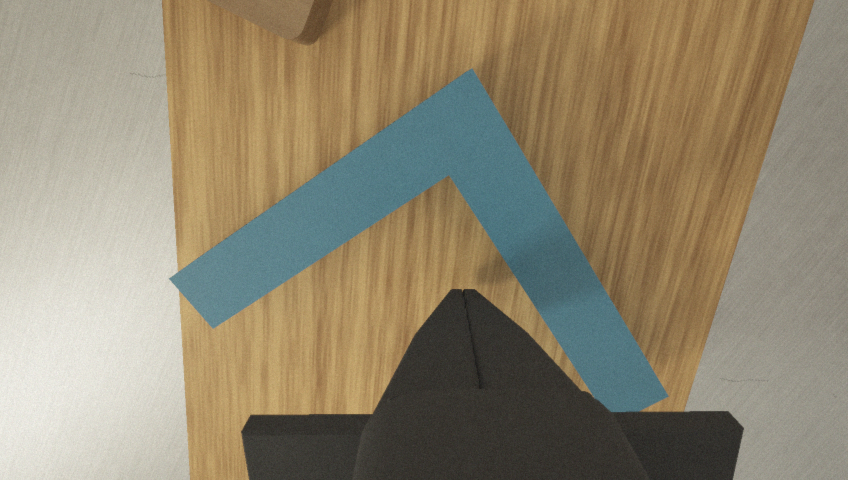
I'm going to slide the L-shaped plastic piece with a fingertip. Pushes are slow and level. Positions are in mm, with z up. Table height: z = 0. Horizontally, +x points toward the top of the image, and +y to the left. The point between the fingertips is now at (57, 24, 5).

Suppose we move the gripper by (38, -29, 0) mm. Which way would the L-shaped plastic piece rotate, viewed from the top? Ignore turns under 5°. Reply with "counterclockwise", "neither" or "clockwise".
counterclockwise

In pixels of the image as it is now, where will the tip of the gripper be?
(553, 190)

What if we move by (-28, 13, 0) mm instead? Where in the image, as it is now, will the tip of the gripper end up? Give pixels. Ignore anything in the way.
(426, 362)

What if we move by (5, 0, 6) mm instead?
(464, 287)
